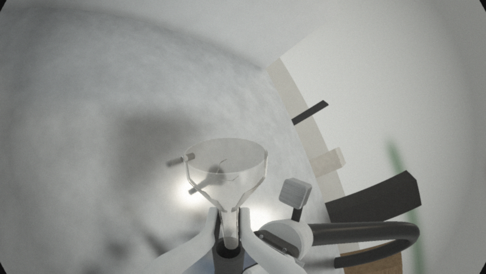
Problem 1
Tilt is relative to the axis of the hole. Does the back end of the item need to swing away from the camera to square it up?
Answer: Yes
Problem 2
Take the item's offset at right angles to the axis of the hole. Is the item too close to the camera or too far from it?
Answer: Too far
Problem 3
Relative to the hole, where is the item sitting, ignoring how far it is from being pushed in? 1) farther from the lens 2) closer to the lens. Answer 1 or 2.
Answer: 1
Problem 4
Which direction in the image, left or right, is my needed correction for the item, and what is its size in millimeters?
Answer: Left, 2 mm
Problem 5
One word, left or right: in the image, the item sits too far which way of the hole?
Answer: right
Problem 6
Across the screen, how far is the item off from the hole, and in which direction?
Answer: 2 mm to the right
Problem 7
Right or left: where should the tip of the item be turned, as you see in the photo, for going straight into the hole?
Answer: left
